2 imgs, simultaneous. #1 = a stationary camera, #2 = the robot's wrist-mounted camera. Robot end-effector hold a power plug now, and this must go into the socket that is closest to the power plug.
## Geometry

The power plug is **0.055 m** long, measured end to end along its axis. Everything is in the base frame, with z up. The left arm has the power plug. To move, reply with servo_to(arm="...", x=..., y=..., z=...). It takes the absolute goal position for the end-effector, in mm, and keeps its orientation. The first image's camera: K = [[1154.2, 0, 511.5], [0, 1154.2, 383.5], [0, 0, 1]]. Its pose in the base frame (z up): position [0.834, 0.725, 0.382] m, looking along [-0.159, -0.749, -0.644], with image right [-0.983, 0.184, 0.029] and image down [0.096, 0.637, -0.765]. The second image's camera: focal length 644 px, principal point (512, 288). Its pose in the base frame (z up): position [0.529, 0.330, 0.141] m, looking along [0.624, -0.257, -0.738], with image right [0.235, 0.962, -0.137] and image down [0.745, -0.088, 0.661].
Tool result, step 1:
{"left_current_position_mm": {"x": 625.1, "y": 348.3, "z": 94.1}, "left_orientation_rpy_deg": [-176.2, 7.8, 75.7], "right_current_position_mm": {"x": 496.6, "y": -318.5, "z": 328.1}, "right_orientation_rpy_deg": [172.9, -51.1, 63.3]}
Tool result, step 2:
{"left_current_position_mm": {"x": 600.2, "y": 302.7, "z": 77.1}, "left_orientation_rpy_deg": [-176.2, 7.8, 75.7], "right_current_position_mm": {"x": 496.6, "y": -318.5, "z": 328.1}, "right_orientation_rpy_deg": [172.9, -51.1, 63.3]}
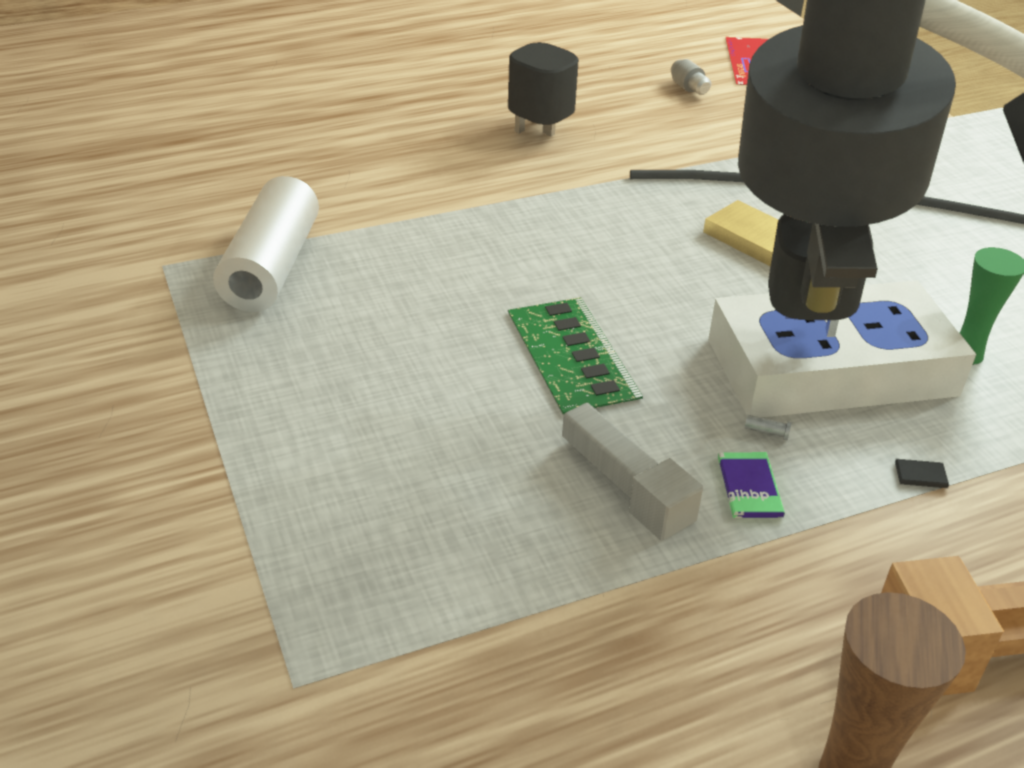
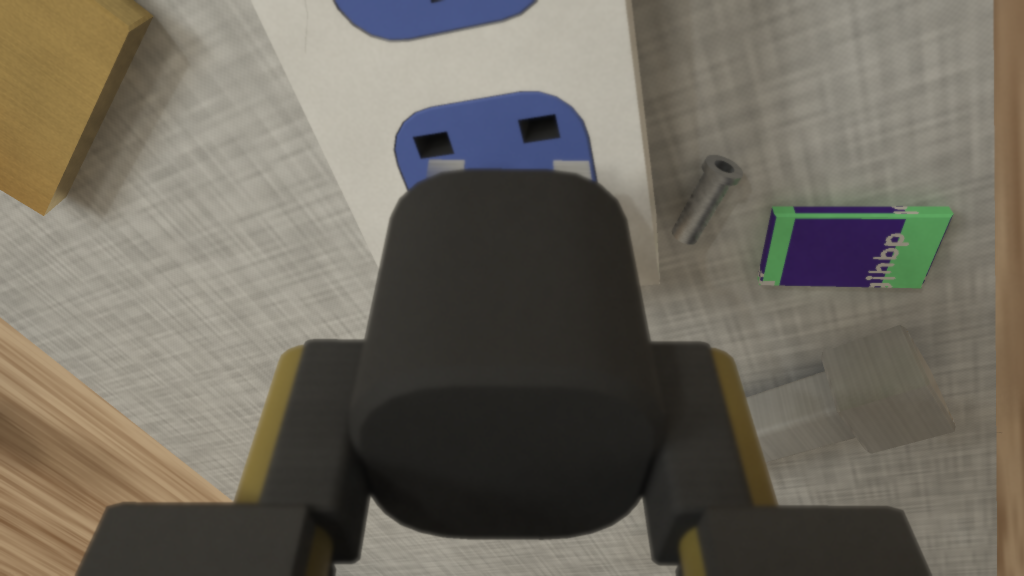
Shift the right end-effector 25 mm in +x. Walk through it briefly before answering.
Now at {"x": 496.6, "y": -318.5, "z": 328.1}
Move by {"x": 25.0, "y": 0.0, "z": 0.0}
x: 496.6 + 25.0 = 521.6
y: -318.5 + 0.0 = -318.5
z: 328.1 + 0.0 = 328.1
So: servo_to(arm="right", x=521.6, y=-318.5, z=328.1)
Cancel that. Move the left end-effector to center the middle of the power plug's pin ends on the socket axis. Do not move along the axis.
servo_to(arm="left", x=600.7, y=298.2, z=77.1)
